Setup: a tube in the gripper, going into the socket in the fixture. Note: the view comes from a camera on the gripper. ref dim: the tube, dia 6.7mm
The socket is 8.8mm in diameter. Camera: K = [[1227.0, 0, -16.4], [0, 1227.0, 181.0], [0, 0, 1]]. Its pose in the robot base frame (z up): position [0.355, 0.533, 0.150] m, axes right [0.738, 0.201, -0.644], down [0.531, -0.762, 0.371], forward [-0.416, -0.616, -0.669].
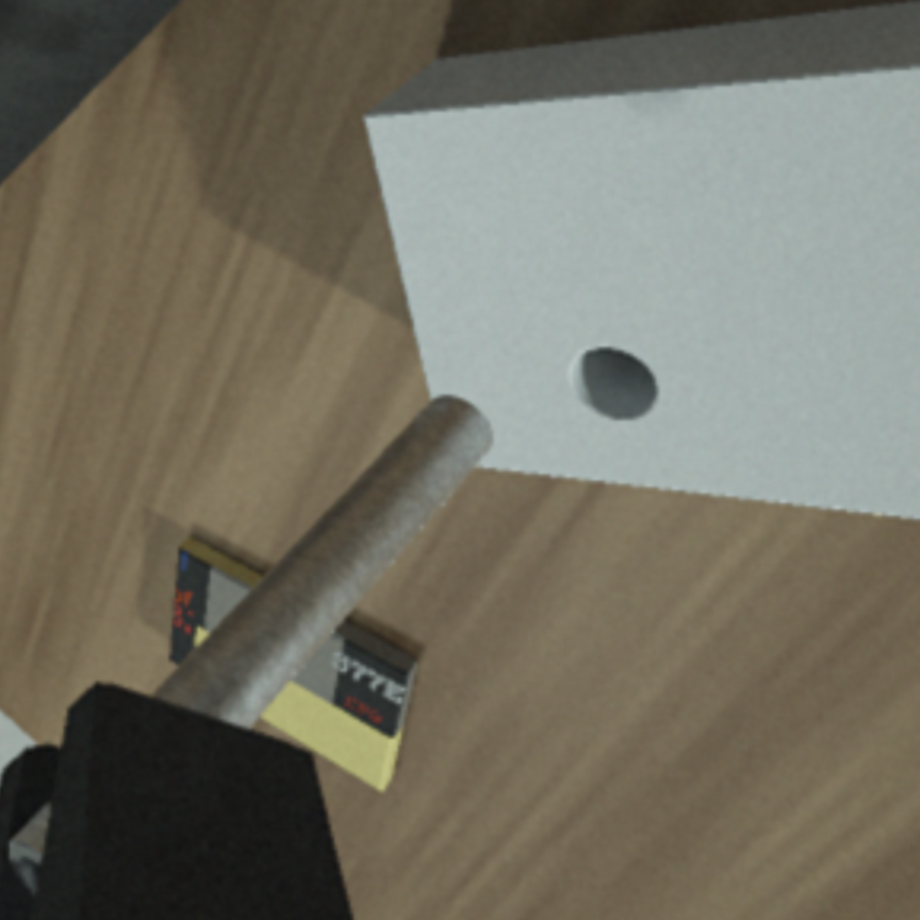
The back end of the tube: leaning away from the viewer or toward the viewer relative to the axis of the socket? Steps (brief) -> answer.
If it were straight, the tube would be seen about 39° from end-on
It's seen about 46° from end-on
Its back end leans 46 - 39 = 7° away from the viewer, so its tip points toward the viewer
=> away
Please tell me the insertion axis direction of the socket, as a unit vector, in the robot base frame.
[0.00, 0.00, -1.00]
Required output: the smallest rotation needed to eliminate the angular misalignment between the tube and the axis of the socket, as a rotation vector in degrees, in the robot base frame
[-6, 3, 0]
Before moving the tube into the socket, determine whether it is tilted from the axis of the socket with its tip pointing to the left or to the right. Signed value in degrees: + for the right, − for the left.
4
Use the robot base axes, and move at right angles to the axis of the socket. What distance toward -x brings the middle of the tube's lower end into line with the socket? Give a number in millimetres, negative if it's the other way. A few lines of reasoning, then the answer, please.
Move to the right ≈ 9.5 mm, along [1.00, 0.02, 0.00]
Move away from the viewer ≈ 7.0 mm, along [0.02, -1.00, 0.00]
x: 9.5 × 1.0 + 7.0 × 0.02 = 9.6 mm
=> -9.6
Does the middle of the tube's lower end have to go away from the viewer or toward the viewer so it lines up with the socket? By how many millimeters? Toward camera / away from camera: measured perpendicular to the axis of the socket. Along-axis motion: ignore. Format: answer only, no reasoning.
away, 7.0 mm
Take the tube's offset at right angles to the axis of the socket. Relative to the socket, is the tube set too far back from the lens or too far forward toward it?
Too far forward toward the lens, 7.0 mm.
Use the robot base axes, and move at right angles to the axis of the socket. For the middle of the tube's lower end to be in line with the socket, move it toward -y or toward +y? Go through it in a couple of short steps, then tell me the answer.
Move to the right ≈ 9.5 mm, along [1.00, 0.02, 0.00]
Move away from the viewer ≈ 7.0 mm, along [0.02, -1.00, 0.00]
y: 9.5 × 0.02 + 7.0 × -1.0 = -6.8 mm
=> -y
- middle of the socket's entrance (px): (612, 383)
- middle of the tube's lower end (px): (459, 425)
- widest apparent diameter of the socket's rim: 89 px
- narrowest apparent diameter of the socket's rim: 65 px
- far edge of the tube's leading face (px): (446, 446)
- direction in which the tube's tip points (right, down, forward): [0.70, -0.42, 0.57]
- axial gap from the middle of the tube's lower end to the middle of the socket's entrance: 29.6 mm
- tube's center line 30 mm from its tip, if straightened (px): (312, 618)
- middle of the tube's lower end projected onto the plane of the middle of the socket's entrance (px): (561, 291)
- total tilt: 7°
